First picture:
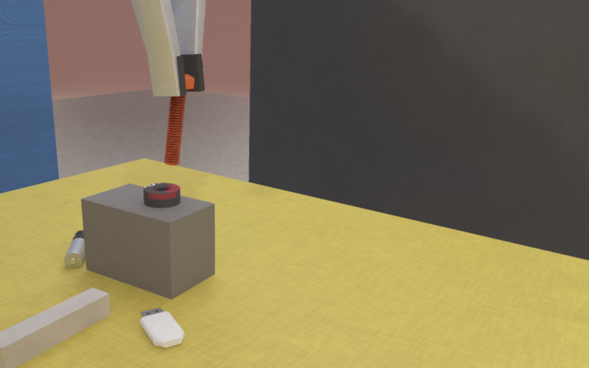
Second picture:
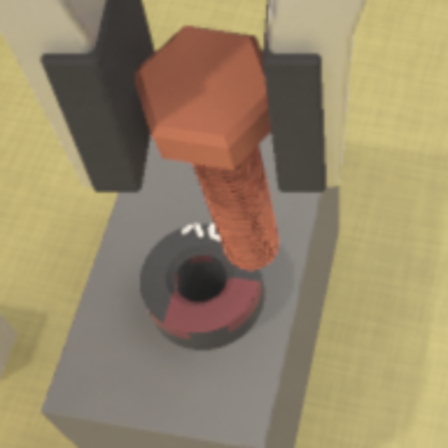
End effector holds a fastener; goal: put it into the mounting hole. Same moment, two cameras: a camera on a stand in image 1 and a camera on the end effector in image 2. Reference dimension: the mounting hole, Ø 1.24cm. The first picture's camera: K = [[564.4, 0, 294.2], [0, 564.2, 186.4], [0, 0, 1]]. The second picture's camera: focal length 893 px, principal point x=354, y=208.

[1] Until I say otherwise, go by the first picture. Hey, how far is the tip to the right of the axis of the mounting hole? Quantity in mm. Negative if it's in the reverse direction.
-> 7.9
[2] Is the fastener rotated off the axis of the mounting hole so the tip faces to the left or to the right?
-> left
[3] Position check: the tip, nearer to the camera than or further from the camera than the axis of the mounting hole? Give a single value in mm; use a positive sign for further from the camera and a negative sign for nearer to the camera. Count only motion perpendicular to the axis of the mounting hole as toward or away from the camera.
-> 11.1
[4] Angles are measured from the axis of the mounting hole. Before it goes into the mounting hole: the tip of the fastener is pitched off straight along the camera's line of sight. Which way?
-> Away from the lens
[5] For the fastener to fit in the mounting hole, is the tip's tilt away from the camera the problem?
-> Yes
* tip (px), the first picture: x=171, y=163
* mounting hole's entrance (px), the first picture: x=161, y=187
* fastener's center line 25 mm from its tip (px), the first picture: x=174, y=132
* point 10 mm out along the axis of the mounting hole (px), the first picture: x=161, y=175
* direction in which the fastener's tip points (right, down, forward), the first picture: [-0.16, 0.93, 0.33]
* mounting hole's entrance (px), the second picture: x=200, y=275
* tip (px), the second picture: x=252, y=245
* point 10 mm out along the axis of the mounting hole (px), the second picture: x=193, y=255
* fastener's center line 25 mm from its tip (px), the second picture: x=239, y=200
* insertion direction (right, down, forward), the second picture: [0.00, 0.50, 0.87]
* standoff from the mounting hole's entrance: 16.6 mm
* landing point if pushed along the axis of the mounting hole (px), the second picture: x=259, y=278
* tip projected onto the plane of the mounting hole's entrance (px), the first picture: x=172, y=183
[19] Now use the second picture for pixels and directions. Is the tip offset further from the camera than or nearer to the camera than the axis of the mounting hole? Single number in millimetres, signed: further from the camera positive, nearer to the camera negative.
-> -4.8
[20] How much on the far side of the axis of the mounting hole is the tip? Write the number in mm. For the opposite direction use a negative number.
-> -4.8
